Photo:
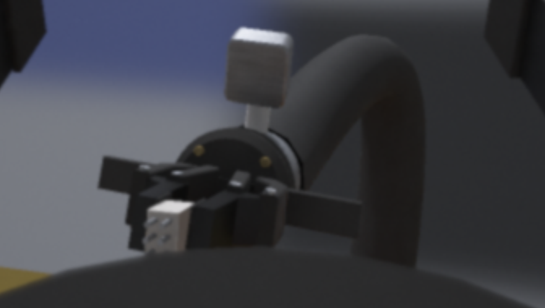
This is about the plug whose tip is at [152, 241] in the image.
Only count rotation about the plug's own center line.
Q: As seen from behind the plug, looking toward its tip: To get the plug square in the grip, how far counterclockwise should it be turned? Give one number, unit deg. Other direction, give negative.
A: 5.1
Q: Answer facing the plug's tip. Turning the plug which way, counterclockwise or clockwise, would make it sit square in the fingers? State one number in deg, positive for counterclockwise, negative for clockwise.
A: -5.1
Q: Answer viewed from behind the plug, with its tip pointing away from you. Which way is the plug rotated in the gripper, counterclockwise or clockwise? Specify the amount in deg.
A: Clockwise, 5.1°
